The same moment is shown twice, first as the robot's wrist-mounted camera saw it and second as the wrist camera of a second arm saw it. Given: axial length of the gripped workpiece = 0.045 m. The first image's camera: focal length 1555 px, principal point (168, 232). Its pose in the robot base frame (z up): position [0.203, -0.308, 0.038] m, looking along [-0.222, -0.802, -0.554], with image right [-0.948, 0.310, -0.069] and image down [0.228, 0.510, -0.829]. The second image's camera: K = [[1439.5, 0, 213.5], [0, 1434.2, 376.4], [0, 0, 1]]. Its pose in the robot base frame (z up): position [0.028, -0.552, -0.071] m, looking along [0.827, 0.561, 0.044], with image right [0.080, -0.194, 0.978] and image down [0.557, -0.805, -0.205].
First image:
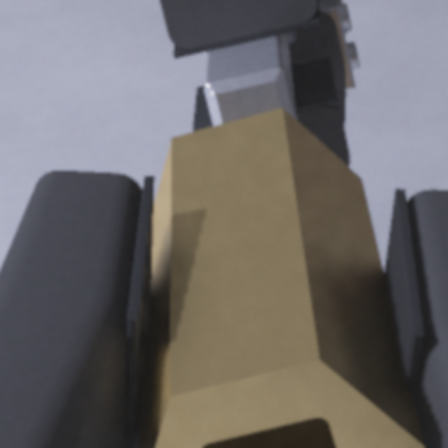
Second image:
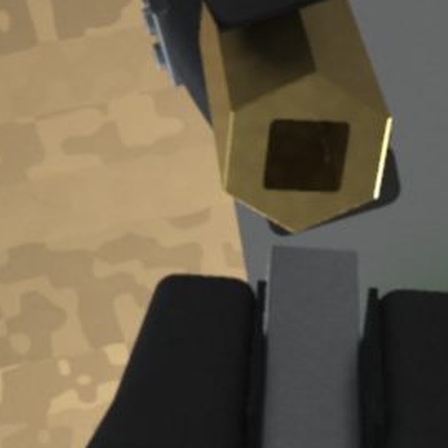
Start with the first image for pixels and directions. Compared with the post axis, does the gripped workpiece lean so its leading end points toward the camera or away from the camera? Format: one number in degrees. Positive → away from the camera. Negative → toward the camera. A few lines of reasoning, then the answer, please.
Leading end at (252, 205)
30 mm back along its center line: (268, 372)
If it were straight, that would be at (254, 330)
The difference has a component of 43.5 px away from the camera
At about 10.86 px/mm, that's 43.5 / 10.86 = 4.0 mm
Its back end leans asin(4.0 / 30) = 8° that way, so its leading end points toward the camera
Final answer: -8

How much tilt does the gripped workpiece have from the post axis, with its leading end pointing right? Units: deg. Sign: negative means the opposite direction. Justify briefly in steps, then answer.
Leading end at (252, 205)
30 mm back along its center line: (268, 372)
If it were straight, that would be at (254, 330)
The difference has a component of 12.9 px right
At about 12.01 px/mm, that's 12.9 / 12.01 = 1.1 mm
Its back end leans asin(1.1 / 30) = 2° that way, so its leading end points left
Final answer: -2

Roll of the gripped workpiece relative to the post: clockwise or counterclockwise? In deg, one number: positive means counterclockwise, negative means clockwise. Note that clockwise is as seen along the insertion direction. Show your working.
Across its leading end, its midline runs from (152, 232) to (355, 179)
Matched to the post, that would run from (151, 228) to (356, 183)
So it's rolled about 3° counterclockwise
Final answer: 3

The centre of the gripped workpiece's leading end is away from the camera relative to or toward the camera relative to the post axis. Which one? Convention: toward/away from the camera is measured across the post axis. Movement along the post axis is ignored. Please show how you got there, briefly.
The first image: leading end at (252, 205), post at (251, 116)
The second image: leading end at (306, 156), post at (310, 279)
Let g be the gap along the axis, d the offset away from the first image's camera, and s the offset to the right in the first image
s ≈ 0.0 mm
In the first image it looks 9.0 mm out along the axis: 0.29 g + 0.96 d = 9.0
In the second image it looks 15.2 mm out along the axis: 0.54 g - 0.12 d + 0.83 s = 15.2
Solving: g = 28.3 mm, d = 0.8 mm
Final answer: away
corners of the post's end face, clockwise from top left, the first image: (211, 92), (277, 77), (291, 140), (226, 154)
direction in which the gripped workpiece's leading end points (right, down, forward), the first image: [0.00, -0.48, 0.88]
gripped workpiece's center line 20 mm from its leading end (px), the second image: (287, 83)
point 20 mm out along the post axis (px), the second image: (312, 187)
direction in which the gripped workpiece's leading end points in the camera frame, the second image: [0.07, 0.61, -0.79]
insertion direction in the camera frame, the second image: [-0.06, 0.60, -0.80]
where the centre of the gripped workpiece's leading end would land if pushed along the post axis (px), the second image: (302, 281)
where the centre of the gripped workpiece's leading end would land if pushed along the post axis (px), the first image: (251, 123)
